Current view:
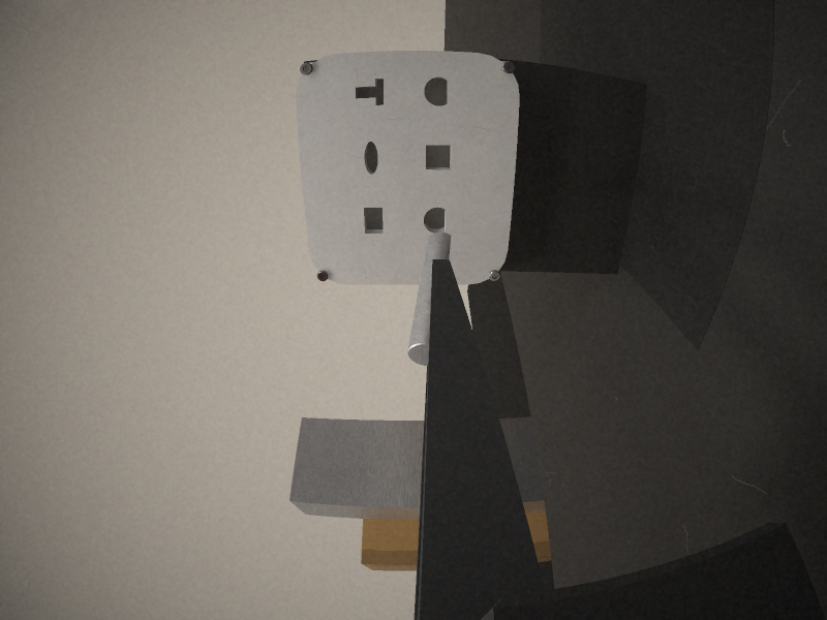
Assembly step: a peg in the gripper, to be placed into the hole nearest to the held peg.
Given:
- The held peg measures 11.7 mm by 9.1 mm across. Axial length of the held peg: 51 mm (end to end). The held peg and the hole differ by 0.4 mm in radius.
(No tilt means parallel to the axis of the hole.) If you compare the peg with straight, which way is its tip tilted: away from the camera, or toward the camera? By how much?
Toward the camera, 16.4 degrees
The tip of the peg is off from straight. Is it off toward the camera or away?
toward
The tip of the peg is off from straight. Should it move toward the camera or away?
away
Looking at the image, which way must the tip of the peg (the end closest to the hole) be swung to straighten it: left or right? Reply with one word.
left
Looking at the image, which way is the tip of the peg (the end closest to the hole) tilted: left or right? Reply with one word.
right
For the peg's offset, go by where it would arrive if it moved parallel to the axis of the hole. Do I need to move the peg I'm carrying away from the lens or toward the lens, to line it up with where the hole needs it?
I need to move it away from the lens.
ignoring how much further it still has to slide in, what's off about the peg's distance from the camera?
it's too close
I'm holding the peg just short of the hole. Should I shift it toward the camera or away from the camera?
I should shift it away from the camera.
